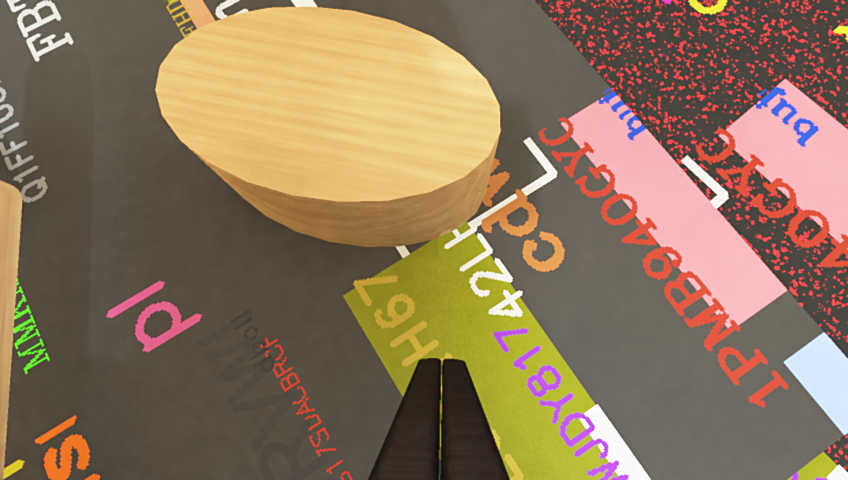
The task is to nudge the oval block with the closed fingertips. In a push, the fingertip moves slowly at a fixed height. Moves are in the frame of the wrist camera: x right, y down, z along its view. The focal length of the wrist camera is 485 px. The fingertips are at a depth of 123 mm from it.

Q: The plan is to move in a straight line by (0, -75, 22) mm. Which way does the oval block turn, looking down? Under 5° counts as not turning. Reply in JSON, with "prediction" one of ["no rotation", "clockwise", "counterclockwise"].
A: {"prediction": "counterclockwise"}

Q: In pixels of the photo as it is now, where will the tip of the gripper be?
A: (438, 95)

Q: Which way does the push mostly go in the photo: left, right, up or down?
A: up

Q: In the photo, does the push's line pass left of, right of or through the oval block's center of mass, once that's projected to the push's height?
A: Right of it
